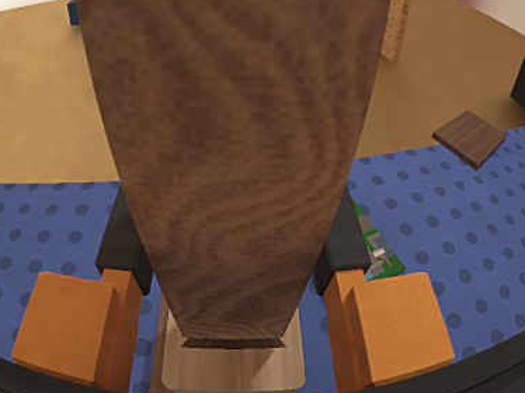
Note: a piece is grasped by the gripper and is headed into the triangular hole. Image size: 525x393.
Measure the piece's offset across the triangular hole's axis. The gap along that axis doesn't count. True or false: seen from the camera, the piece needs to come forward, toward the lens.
True
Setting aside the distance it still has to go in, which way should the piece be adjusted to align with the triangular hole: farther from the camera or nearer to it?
Nearer
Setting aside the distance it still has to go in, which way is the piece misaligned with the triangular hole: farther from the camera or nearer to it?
Farther
